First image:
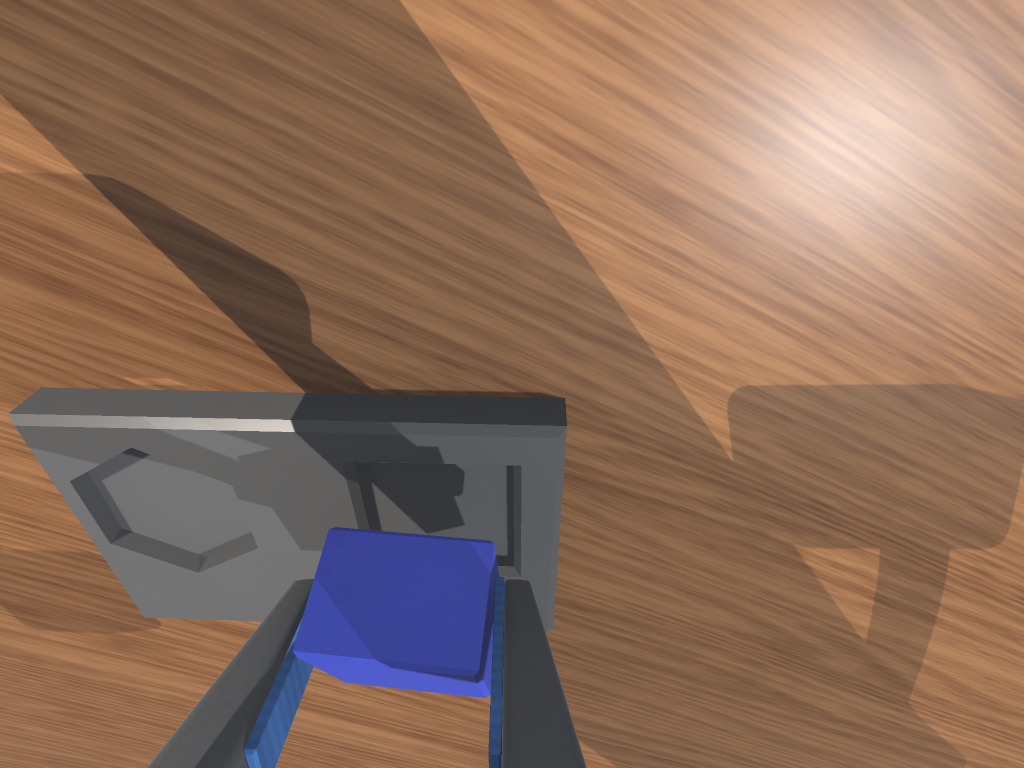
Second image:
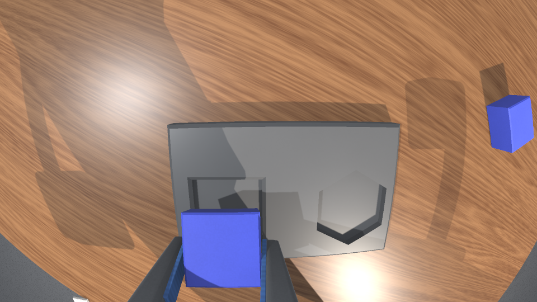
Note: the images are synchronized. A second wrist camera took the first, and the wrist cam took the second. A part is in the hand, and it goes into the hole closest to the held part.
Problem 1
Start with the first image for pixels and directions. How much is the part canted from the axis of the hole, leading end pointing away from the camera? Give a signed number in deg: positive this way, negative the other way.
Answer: -20

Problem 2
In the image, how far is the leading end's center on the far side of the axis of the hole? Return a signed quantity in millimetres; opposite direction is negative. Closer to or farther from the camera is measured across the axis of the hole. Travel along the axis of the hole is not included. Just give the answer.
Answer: -8

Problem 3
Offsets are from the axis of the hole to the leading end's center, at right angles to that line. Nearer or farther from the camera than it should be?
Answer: nearer

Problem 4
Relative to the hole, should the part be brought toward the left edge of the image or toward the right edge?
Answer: It should be brought toward the right edge.

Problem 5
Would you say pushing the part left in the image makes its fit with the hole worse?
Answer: Yes
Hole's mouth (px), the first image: [438, 523]
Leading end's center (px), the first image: [424, 559]
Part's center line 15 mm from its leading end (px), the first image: [411, 630]
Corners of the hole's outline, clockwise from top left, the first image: [351, 467], [513, 471], [513, 572], [375, 568]
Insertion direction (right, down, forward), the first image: [0.04, -0.58, 0.81]
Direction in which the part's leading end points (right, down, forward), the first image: [0.10, -0.81, 0.57]
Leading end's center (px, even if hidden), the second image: [225, 240]
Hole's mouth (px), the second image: [227, 213]
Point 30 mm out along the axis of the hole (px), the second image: [220, 240]
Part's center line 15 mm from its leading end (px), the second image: [223, 247]
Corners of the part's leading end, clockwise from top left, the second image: [193, 210], [255, 209], [257, 269], [196, 269]
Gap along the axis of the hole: 17 mm
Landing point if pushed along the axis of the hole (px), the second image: [228, 226]
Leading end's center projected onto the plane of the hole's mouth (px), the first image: [435, 502]
